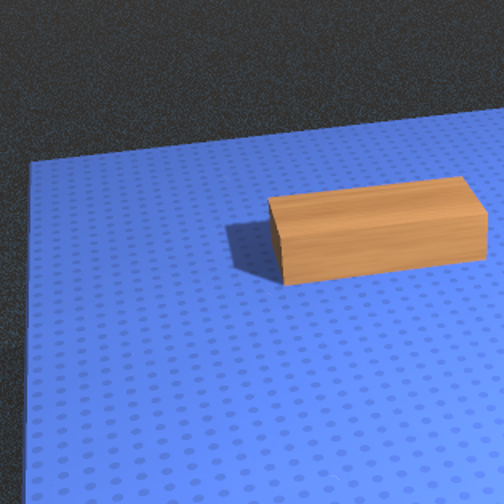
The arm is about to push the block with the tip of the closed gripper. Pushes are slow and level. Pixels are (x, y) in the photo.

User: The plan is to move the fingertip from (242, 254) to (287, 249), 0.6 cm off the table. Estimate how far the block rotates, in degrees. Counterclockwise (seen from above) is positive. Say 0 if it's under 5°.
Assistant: 0
